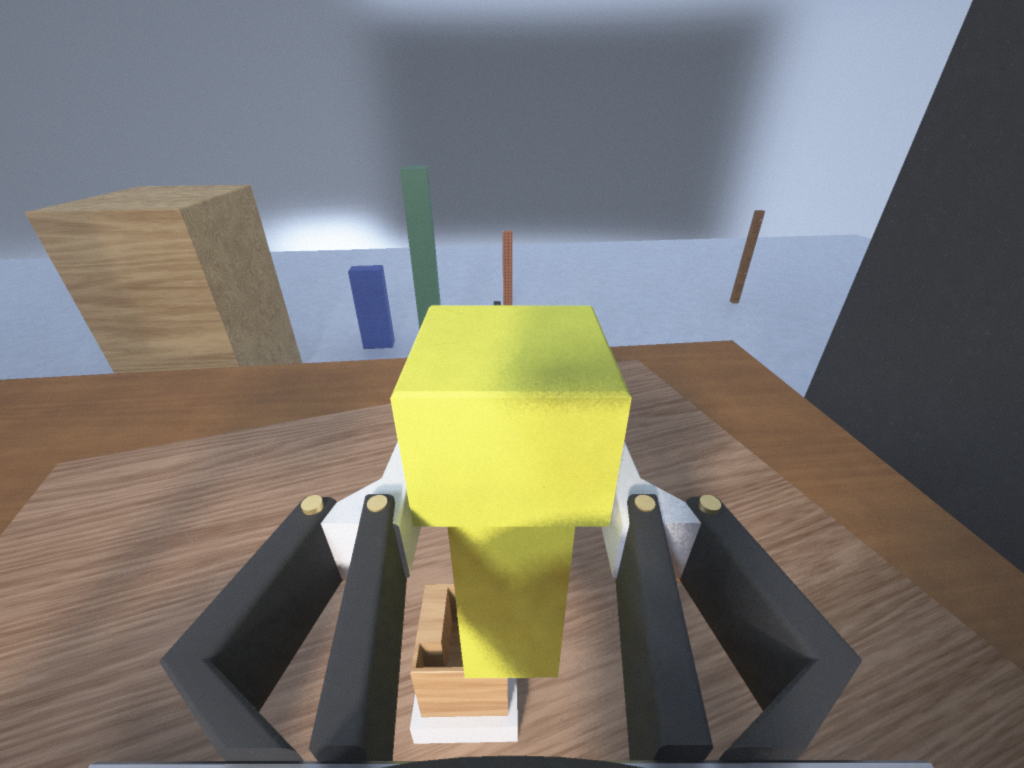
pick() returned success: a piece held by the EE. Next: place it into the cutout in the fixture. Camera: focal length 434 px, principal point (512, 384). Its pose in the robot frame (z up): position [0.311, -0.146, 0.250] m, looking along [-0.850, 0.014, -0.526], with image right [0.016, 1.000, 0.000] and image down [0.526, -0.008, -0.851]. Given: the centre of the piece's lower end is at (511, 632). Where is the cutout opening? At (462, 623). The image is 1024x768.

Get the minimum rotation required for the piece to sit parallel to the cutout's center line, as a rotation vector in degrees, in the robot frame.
[0, 0, 0]

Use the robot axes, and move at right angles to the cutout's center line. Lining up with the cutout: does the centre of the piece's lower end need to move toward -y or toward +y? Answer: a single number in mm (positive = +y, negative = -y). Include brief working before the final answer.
Move to the right ≈ -20.6 mm, along [-0.09, 1.00, 0.00]
Move away from the viewer ≈ 12.1 mm, along [-1.00, -0.09, 0.00]
y: -20.6 × 1.0 + 12.1 × -0.09 = -21.7 mm
So: -21.7

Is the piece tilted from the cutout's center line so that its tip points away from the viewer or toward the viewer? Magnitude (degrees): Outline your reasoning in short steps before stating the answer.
If it were straight, the piece would be seen about 28° from end-on
It's seen about 28° from end-on
Its top leans 28 - 28 = 0°
So: 0 degrees

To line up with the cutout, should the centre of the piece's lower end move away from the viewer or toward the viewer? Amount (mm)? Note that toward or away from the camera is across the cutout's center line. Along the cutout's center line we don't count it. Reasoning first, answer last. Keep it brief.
Tip at (511, 632), cutout at (462, 623)
Gap along the axis ≈ 11.2 mm
Pushed straight in, it lands at (511, 646)
Its miss has a component of 28.1 px toward the viewer
Scale that way ≈ 2.32 px/mm
Offset = 28.1 / 2.32 = 12.1 mm
So: 12.1 mm away

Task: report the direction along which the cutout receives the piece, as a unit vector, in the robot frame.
[0.00, 0.00, -1.00]

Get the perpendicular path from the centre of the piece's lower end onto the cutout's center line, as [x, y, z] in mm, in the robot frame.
[-10.2, -21.6, 0.0]

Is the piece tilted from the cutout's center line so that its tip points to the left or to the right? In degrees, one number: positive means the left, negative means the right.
0
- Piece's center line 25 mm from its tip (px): (511, 596)
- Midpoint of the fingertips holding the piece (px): (511, 443)
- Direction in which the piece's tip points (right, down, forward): [0.00, 0.85, 0.53]
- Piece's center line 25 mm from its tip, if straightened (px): (511, 596)
